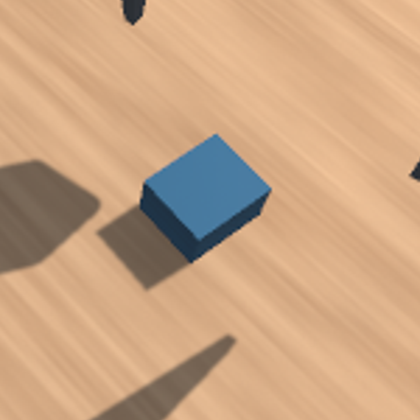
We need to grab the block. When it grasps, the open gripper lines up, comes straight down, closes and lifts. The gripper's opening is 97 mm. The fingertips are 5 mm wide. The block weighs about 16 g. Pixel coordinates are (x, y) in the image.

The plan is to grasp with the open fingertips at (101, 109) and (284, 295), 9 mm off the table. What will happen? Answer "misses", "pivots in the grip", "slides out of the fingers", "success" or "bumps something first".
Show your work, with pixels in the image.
Way in: clear.
The fingers overlap it by 9 mm from their tips.
Width at the pads: 29 mm
Once gripped, the pads press on it head-on.
Weight: about 16 g
Center of mass: (203, 198), 4 mm horizontally from the middle of where it's gripped
The pads can hold that.
Answer: success
